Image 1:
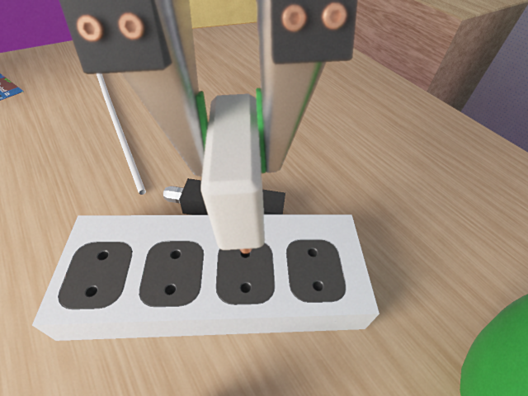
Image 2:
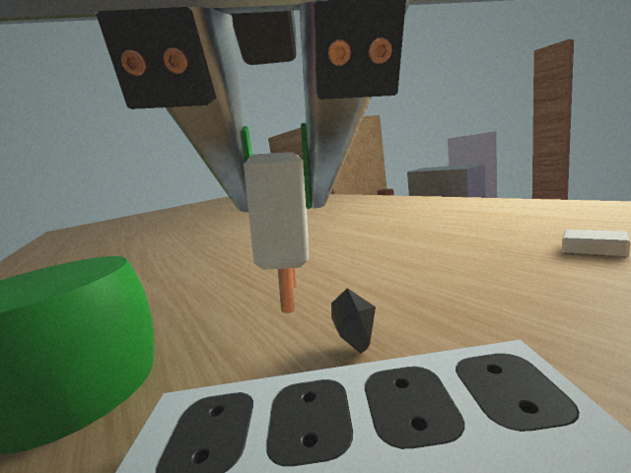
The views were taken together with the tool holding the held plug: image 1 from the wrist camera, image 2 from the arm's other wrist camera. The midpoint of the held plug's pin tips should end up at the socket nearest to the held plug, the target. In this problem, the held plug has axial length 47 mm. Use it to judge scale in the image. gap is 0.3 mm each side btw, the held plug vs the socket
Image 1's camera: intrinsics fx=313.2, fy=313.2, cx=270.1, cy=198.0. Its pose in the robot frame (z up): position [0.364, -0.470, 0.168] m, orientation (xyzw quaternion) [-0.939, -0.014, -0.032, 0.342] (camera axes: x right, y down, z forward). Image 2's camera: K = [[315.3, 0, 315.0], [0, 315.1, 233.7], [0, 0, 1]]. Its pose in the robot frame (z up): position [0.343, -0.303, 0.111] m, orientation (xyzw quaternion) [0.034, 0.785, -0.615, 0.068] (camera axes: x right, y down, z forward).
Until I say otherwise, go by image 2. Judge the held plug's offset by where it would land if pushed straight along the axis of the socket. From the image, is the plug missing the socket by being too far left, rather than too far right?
No
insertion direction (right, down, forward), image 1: [-0.07, 0.64, 0.76]
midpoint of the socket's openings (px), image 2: [309, 416]
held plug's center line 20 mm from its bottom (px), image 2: [285, 240]
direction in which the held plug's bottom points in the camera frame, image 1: [0.02, 0.63, 0.77]
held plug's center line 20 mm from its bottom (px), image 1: [241, 194]
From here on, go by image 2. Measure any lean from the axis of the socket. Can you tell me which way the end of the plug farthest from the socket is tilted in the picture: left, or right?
Right
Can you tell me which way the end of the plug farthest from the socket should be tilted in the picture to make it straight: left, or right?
Left
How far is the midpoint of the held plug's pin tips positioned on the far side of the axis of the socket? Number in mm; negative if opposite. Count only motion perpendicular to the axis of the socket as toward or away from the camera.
+4.4
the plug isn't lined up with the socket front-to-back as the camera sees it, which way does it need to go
forward, toward the camera
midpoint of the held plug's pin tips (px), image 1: [246, 227]
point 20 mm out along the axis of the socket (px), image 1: [246, 249]
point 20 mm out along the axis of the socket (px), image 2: [300, 367]
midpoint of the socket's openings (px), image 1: [245, 269]
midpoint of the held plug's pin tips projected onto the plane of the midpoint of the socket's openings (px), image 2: [309, 406]
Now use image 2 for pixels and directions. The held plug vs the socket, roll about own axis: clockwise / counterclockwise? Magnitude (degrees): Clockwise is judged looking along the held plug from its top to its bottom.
0 deg
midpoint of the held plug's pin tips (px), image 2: [289, 297]
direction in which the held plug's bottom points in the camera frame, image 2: [0.05, 0.97, 0.23]
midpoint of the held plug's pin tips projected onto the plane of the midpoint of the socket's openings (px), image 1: [245, 277]
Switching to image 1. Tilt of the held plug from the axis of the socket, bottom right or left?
right
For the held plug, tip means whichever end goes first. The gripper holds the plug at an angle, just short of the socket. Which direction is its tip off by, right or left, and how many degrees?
Right, 5 degrees
